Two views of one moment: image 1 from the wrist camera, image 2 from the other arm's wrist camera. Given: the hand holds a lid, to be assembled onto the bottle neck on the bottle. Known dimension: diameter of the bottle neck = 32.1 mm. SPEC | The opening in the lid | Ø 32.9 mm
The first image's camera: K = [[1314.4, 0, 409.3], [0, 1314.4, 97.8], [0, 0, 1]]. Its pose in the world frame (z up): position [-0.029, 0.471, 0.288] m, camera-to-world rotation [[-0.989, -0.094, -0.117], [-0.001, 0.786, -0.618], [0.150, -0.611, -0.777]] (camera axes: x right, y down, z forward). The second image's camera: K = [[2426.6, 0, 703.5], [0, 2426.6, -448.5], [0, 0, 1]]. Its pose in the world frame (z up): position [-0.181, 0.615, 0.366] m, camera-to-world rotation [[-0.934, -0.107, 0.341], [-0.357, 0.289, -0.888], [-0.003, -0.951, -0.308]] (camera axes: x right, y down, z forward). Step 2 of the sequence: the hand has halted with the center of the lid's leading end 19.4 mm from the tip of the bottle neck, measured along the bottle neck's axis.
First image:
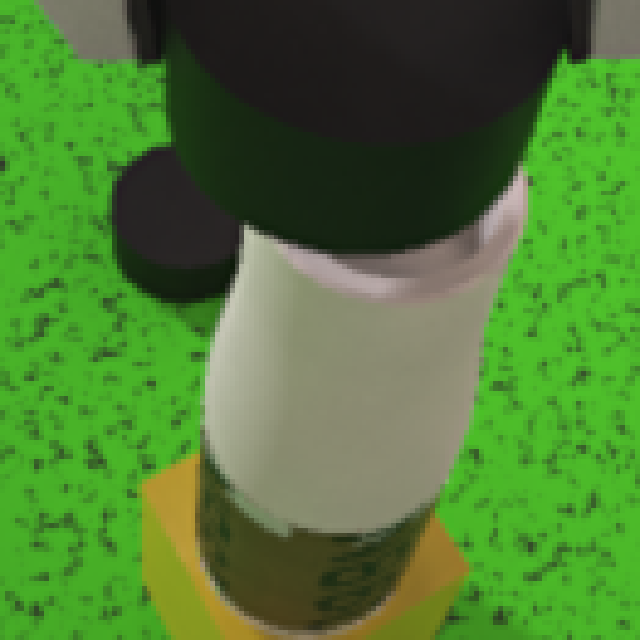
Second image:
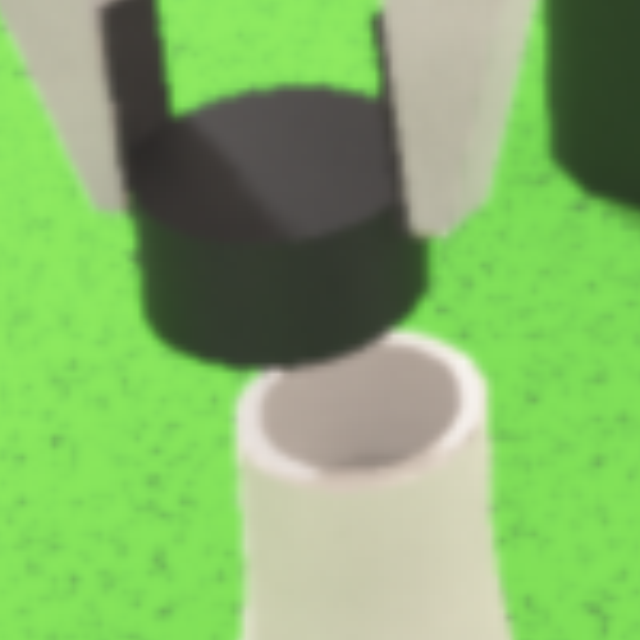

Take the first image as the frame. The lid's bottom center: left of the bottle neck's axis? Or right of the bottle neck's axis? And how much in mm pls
left, 6.1 mm
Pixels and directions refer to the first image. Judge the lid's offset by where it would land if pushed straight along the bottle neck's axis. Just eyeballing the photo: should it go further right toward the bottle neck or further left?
It should go further right.
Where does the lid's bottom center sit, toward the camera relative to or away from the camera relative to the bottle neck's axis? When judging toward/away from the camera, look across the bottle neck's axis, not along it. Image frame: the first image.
toward
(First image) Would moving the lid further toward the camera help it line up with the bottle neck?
No
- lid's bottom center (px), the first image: (349, 101)
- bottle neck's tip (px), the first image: (391, 178)
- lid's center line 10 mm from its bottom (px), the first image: (361, 36)
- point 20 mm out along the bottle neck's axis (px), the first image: (419, 67)
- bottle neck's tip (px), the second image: (361, 403)
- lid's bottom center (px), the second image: (287, 283)
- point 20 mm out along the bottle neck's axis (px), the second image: (354, 270)
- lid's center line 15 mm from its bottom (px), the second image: (279, 179)
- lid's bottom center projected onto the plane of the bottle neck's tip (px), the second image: (295, 413)
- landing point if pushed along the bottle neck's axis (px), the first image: (329, 207)
